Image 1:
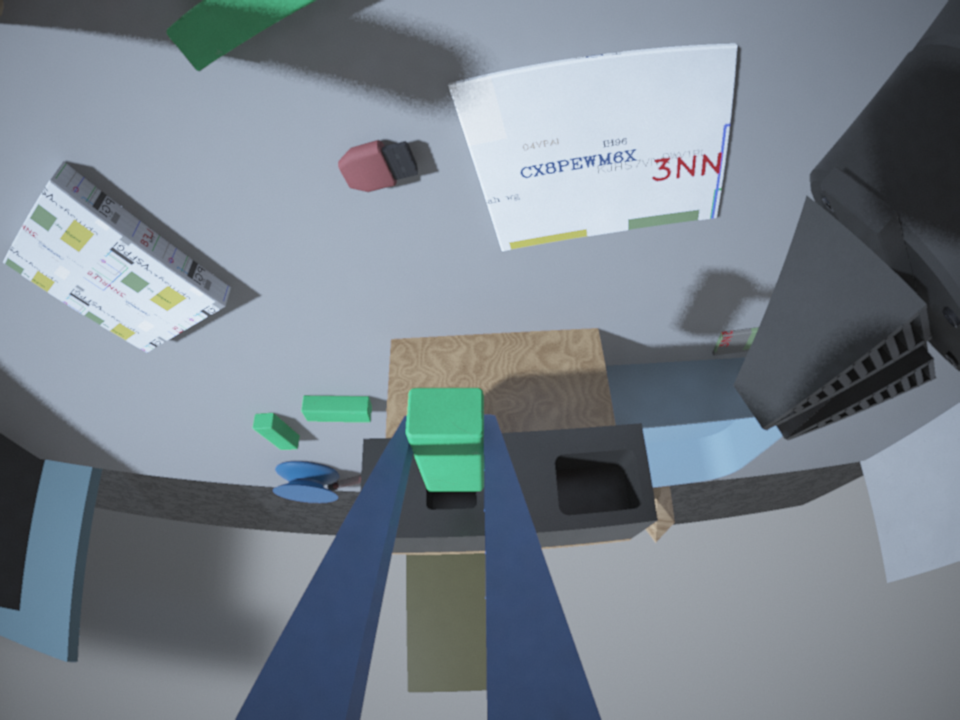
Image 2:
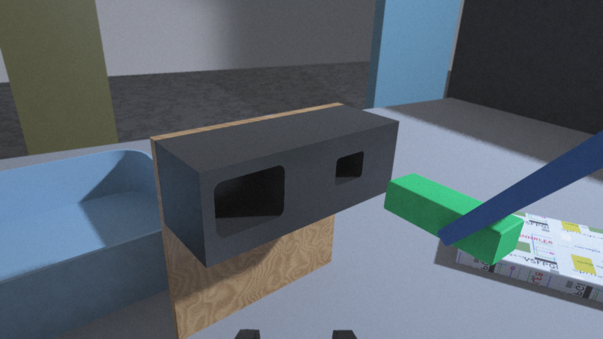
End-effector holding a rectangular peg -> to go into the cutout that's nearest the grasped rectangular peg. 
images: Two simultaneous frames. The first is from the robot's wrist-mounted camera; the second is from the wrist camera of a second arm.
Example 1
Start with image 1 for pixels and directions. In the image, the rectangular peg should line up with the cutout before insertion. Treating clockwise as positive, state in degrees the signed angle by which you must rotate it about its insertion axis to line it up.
-2°
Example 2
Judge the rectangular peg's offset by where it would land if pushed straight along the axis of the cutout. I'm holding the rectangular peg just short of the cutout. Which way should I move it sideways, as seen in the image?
Left.
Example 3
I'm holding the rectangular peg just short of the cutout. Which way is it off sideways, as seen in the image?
Right.
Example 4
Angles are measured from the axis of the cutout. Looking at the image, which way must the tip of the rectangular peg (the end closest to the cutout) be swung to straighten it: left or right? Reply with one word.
right
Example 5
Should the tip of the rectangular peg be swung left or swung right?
It should be swung right.
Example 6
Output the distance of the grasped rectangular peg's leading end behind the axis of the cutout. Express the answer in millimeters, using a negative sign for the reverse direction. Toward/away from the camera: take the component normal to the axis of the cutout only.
-4
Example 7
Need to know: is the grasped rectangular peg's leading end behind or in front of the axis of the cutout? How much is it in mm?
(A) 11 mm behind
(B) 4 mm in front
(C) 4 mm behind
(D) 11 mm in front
B
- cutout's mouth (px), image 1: (451, 490)
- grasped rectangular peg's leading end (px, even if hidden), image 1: (455, 471)
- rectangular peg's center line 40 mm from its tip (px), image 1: (447, 423)
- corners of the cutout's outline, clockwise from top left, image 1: (425, 473), (475, 471), (477, 508), (425, 510)
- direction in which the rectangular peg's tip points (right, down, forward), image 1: [0.01, 0.52, 0.86]
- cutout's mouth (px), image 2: (349, 168)
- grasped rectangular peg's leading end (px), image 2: (398, 190)
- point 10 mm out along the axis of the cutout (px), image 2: (365, 175)
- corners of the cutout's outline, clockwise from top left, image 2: (336, 158), (364, 150), (361, 176), (334, 186)
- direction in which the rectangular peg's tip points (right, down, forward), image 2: [-0.62, -0.34, 0.71]
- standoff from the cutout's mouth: 32 mm
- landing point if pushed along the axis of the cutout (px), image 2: (343, 165)
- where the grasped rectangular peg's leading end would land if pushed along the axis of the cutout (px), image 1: (462, 496)
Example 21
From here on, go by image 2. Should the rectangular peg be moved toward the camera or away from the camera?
away from the camera
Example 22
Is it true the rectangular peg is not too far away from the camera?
Yes
